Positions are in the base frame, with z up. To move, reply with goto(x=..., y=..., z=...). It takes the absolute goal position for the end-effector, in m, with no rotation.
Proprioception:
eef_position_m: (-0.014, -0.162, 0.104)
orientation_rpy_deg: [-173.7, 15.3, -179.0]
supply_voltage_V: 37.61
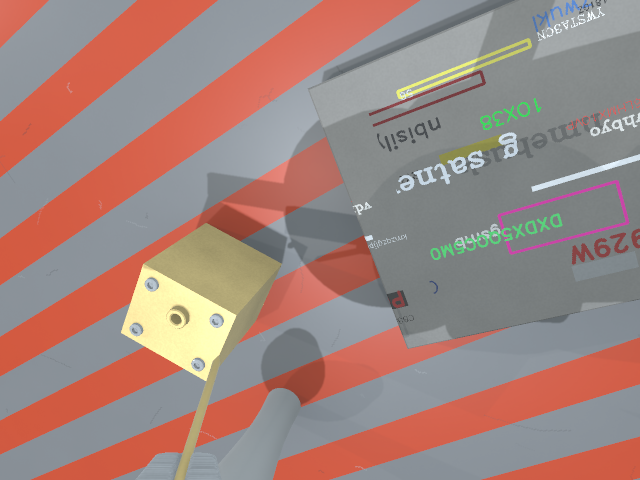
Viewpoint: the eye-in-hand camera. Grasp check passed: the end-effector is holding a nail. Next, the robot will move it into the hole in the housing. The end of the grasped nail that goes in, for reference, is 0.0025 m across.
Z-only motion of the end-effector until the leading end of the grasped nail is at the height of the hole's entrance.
goto(x=-0.014, y=-0.162, z=0.093)
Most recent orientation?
[-173.7, 15.3, -179.0]
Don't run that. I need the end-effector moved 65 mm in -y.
goto(x=-0.014, y=-0.227, z=0.104)
